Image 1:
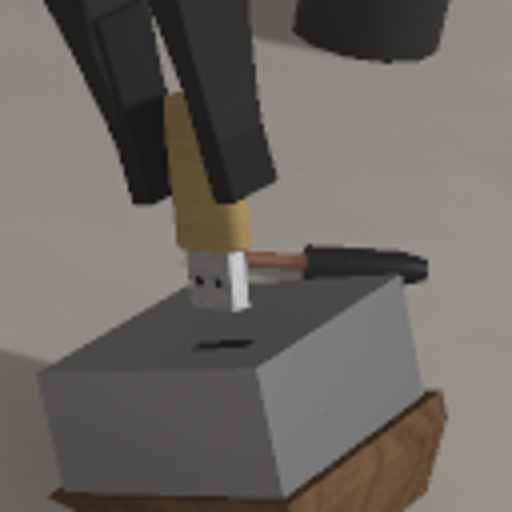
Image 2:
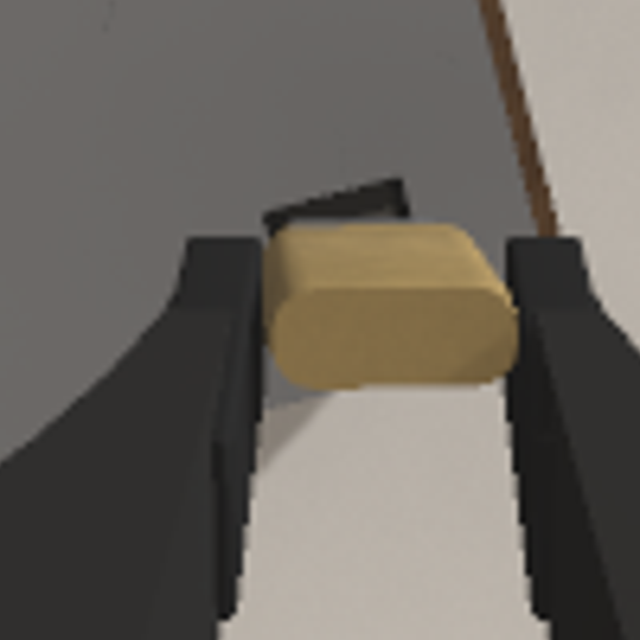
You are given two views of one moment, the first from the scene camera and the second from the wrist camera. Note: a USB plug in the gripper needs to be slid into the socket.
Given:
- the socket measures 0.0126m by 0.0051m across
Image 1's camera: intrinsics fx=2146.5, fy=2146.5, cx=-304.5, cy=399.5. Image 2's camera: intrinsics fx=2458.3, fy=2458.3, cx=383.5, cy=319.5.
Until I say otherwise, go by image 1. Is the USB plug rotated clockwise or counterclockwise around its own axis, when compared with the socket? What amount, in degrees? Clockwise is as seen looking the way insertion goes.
15° clockwise
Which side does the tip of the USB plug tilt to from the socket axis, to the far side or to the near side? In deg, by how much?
2° to the near side
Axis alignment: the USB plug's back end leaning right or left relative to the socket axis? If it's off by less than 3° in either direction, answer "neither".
Right
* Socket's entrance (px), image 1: (223, 344)
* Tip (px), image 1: (220, 307)
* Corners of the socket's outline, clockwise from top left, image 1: (189, 349), (203, 341), (257, 339), (243, 348)
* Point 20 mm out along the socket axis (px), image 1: (202, 249)
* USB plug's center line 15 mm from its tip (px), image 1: (213, 233)
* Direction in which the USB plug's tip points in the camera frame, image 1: [0.15, 0.96, 0.22]
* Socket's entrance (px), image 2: (338, 221)
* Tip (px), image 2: (361, 247)
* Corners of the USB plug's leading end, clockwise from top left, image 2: (289, 221), (432, 219), (432, 272), (290, 274)
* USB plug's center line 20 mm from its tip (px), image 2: (375, 284)
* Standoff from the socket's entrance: 8.0 mm
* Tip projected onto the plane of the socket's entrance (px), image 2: (359, 224)
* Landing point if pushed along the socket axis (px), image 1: (228, 345)
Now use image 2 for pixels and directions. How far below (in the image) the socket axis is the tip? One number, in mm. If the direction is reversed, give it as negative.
0.3
